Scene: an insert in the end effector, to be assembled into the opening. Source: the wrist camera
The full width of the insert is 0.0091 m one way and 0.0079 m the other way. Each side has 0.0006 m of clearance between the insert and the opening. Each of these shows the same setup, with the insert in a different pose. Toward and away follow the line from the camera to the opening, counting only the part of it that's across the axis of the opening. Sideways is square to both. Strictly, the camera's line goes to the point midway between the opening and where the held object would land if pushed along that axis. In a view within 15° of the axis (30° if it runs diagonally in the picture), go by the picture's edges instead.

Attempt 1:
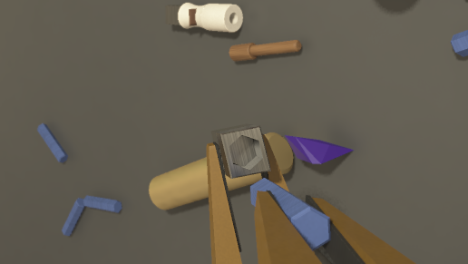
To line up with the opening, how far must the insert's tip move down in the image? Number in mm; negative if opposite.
-10
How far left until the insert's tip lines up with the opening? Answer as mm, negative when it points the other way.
2
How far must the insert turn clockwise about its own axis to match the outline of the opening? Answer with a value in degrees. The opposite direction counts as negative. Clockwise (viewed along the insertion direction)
-11

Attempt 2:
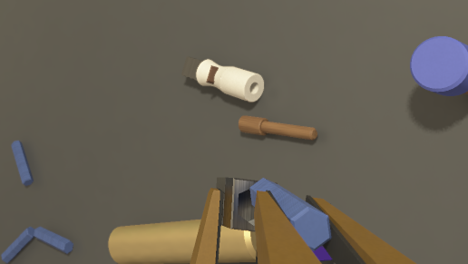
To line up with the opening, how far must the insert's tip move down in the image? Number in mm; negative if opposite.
3
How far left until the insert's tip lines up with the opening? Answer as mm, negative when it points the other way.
2
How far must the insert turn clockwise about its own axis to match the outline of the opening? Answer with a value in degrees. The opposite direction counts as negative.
12

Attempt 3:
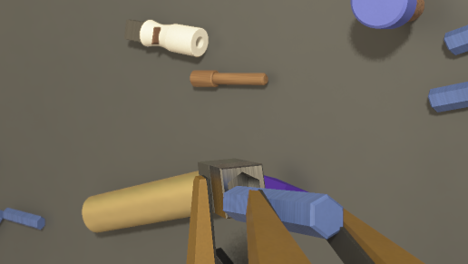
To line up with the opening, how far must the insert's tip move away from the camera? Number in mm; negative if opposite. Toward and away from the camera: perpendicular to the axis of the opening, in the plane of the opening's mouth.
2
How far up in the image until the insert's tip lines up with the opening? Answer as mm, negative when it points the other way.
4
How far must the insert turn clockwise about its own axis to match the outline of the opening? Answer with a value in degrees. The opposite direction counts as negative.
-12

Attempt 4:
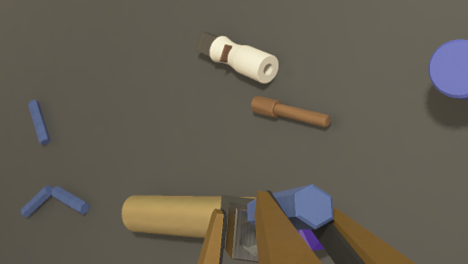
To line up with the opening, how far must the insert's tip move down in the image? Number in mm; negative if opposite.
7
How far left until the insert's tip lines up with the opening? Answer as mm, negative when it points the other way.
1
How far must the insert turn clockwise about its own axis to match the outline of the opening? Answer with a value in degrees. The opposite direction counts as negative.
3

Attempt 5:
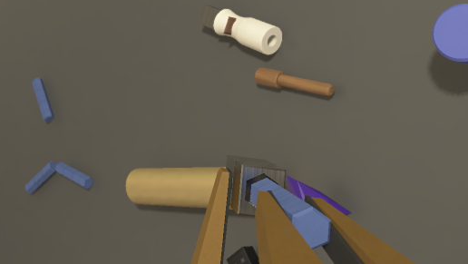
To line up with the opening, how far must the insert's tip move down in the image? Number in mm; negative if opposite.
0
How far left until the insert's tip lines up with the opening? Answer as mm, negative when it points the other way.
0
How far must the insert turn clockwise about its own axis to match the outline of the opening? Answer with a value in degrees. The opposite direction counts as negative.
0

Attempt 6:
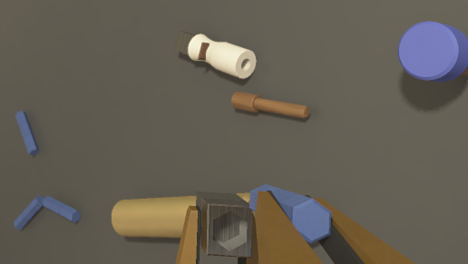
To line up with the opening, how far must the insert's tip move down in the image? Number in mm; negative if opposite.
8
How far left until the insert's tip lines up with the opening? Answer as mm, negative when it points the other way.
9
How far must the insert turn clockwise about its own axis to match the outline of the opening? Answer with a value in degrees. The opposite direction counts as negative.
-4

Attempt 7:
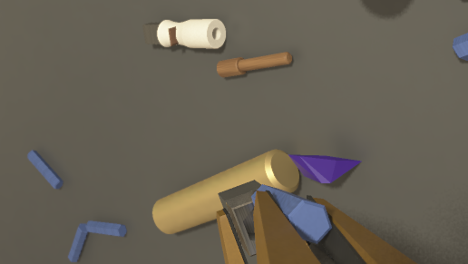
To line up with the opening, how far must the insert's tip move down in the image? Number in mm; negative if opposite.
7
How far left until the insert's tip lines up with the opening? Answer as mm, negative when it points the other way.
1
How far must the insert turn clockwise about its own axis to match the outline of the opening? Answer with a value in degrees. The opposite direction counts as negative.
-5

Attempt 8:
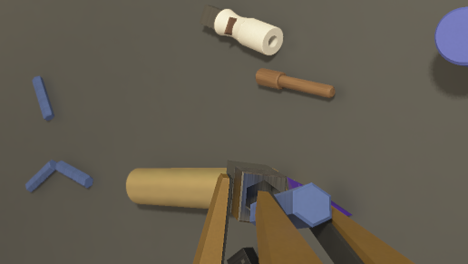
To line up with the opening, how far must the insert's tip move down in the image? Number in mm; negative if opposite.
-4
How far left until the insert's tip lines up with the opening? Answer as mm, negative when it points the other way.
0
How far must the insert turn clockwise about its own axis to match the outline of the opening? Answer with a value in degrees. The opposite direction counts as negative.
0
